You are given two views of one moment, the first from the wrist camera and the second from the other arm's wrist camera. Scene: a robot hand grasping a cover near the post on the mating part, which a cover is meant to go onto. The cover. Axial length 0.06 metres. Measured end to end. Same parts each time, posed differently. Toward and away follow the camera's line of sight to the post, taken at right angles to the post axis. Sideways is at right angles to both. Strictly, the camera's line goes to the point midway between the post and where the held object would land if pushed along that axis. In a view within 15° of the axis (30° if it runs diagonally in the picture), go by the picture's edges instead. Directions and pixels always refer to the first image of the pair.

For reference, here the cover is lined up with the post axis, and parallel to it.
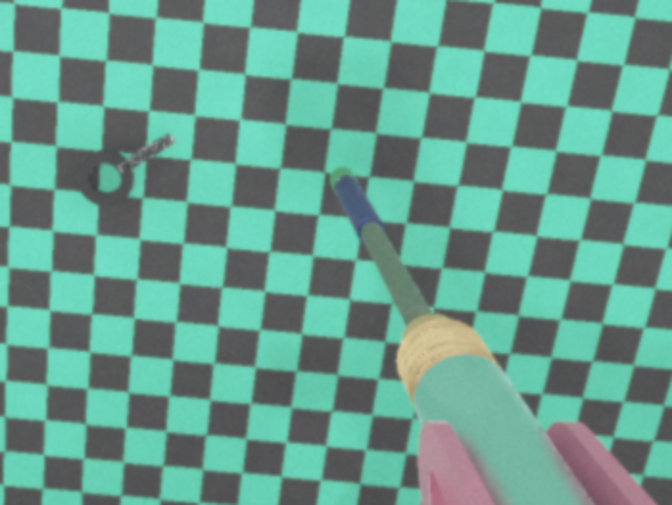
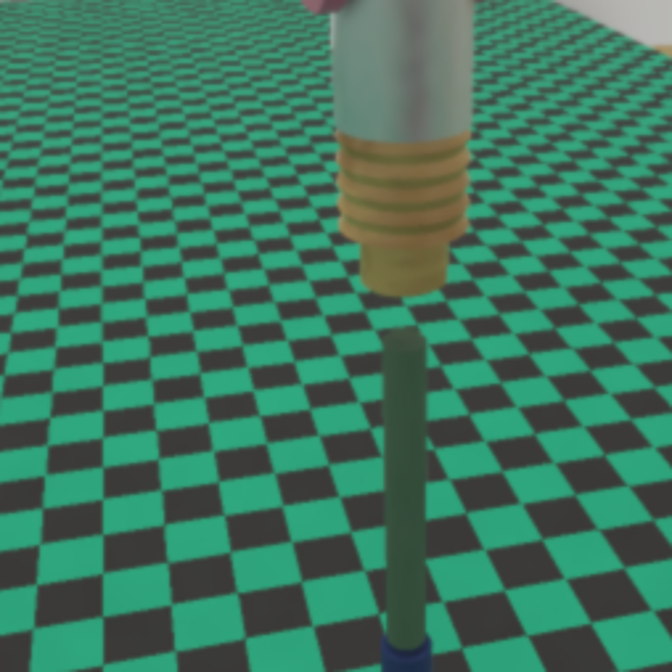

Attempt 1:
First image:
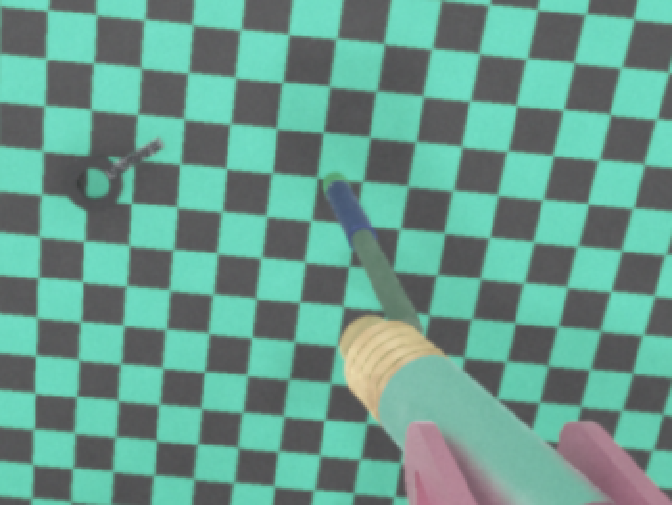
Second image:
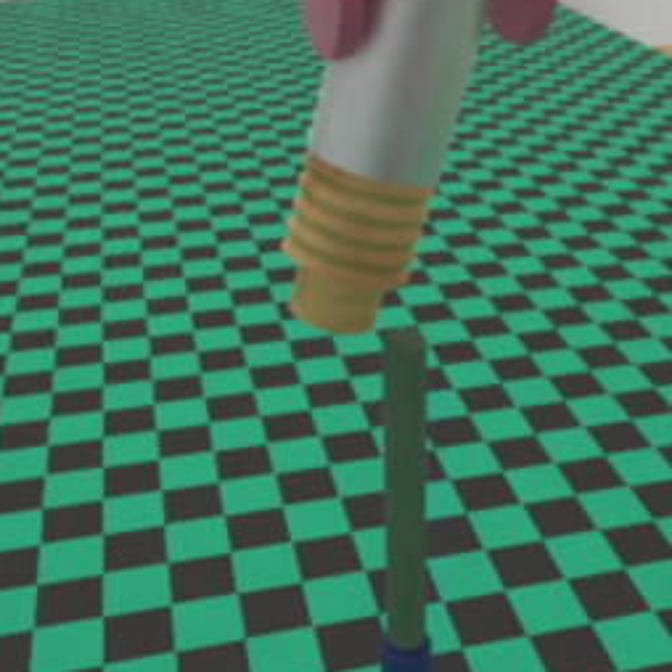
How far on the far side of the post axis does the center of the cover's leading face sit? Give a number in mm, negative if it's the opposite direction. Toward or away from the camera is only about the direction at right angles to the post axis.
-4.8
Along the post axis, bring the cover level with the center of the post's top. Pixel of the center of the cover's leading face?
[361, 331]

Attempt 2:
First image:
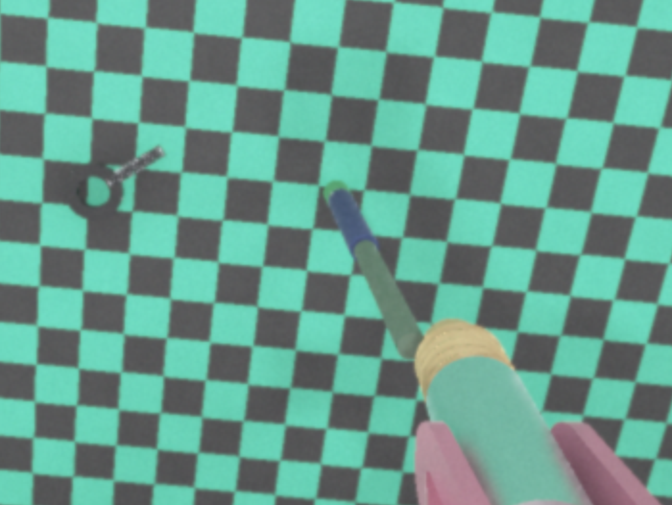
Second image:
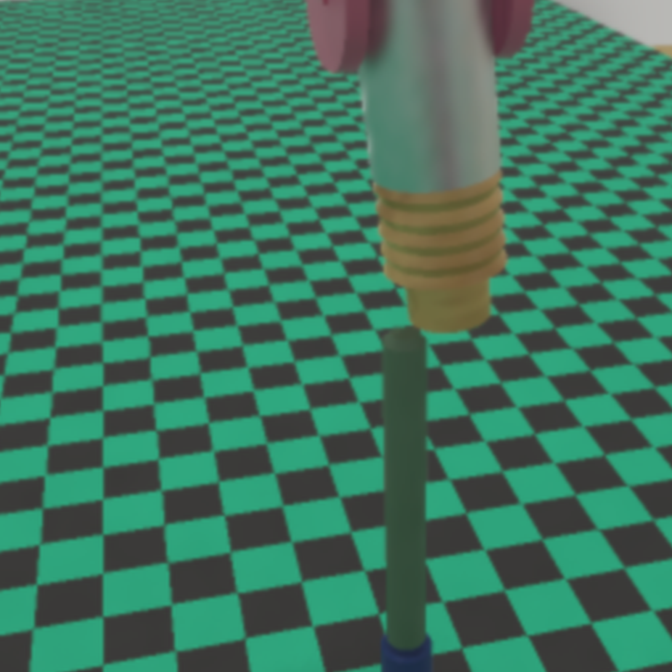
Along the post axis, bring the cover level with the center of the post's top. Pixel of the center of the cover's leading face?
[450, 342]
